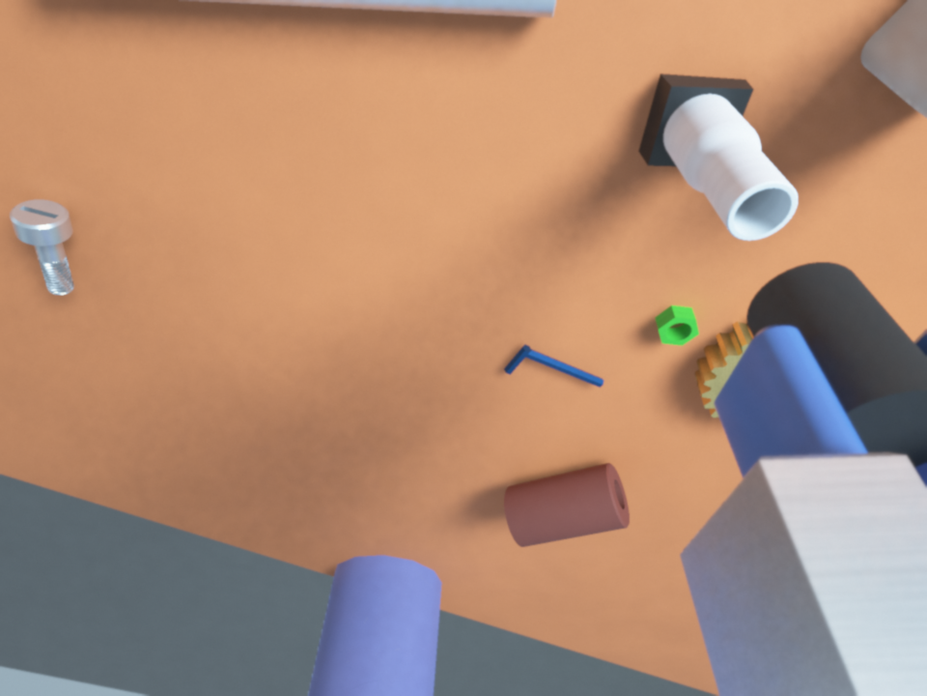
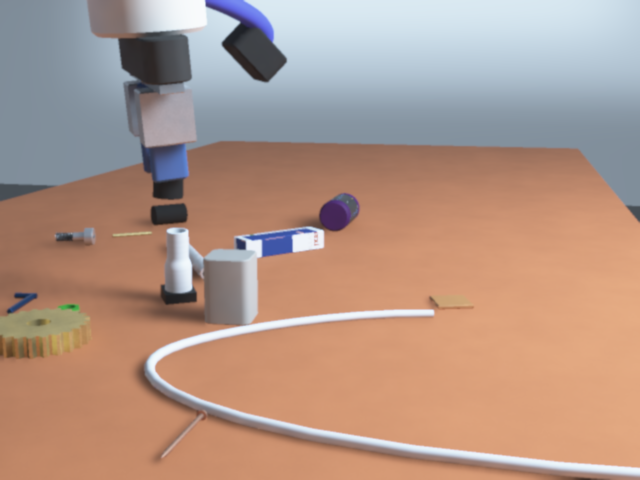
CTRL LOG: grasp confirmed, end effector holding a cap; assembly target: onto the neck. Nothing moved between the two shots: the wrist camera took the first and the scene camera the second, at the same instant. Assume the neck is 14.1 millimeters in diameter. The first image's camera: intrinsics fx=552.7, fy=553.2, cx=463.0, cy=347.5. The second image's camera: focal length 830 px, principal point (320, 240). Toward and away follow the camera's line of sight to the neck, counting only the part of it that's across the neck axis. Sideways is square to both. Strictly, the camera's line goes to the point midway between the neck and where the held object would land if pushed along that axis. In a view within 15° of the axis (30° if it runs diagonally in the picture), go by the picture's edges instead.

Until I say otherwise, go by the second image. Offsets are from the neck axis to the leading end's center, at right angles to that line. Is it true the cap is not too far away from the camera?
Yes
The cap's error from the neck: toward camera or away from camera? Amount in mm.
Toward camera, 1.2 mm.
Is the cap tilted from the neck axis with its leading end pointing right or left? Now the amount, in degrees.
3° left
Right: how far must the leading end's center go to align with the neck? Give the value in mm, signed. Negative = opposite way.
5.5
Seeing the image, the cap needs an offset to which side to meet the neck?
The right
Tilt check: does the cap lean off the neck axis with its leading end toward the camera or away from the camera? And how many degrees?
5° toward
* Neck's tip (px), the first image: (762, 212)
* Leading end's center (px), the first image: (801, 305)
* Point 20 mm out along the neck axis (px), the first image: (807, 271)
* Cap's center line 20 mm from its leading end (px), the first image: (852, 380)
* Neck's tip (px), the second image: (177, 230)
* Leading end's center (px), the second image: (167, 197)
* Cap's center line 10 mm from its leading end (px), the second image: (168, 182)
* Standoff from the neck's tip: 22.9 mm
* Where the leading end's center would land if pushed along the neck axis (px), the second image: (168, 231)
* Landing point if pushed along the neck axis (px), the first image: (752, 235)
